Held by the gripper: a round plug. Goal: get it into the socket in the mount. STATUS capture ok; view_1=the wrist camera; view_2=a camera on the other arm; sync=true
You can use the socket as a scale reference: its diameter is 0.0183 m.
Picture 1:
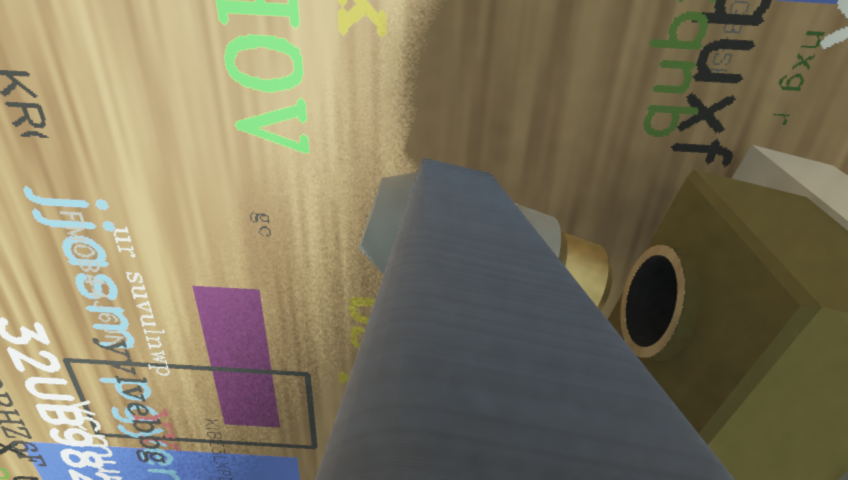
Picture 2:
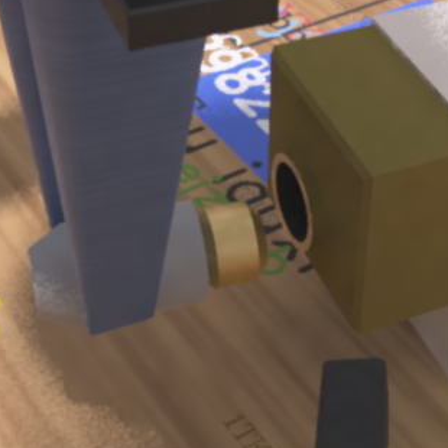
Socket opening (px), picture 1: [649, 300]
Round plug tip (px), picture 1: [595, 289]
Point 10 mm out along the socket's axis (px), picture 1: [601, 289]
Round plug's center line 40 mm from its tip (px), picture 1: [411, 226]
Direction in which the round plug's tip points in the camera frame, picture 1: [0.94, 0.31, 0.15]
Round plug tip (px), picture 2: [260, 238]
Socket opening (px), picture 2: [291, 202]
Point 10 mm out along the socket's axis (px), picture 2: [249, 213]
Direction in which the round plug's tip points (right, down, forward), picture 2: [0.94, -0.14, 0.31]
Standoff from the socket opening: 8.6 mm
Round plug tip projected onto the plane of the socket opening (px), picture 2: [296, 228]
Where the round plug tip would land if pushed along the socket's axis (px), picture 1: [634, 297]

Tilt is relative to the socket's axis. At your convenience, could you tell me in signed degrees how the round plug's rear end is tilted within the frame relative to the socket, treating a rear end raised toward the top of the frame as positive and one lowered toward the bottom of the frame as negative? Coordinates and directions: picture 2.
+5°

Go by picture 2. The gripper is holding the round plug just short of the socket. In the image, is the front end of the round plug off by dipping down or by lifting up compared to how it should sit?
down

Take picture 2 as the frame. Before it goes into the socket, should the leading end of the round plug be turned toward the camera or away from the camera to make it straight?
away
